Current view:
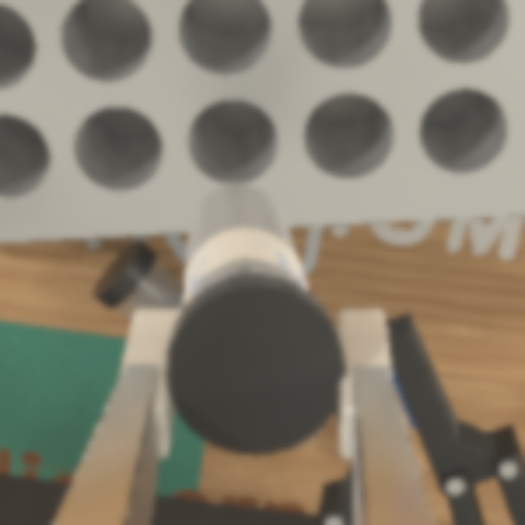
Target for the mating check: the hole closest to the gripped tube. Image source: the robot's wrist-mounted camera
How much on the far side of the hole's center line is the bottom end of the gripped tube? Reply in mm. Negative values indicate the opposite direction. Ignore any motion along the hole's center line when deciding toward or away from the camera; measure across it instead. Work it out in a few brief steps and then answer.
Tip at (237, 231), hole at (233, 142)
Gap along the axis ≈ 41.8 mm
Pushed straight in, it lands at (242, 160)
Its miss has a component of 17.4 px further from the camera
Scale that way ≈ 3.94 px/mm
Offset = 17.4 / 3.94 = 4.4 mm
Final answer: 4.4

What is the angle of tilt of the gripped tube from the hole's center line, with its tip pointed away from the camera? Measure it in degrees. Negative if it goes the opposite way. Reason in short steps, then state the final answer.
If it were straight, the gripped tube would be seen about 24° from end-on
It's seen about 13° from end-on
Its back end leans 24 - 13 = 11° nearer to the camera, so its tip points further from the camera
Final answer: 11

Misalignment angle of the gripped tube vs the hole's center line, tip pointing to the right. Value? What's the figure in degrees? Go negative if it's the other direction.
-2

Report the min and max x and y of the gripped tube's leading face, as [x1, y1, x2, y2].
[193, 188, 280, 273]

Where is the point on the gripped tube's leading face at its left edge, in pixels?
(193, 228)

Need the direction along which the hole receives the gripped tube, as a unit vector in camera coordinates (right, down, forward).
[-0.01, -0.43, 0.90]

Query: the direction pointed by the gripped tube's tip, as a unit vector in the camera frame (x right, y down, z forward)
[-0.07, -0.24, 0.97]

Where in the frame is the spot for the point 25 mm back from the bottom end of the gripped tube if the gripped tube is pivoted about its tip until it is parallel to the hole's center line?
(233, 286)

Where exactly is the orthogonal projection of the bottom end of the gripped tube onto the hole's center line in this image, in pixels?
(226, 210)
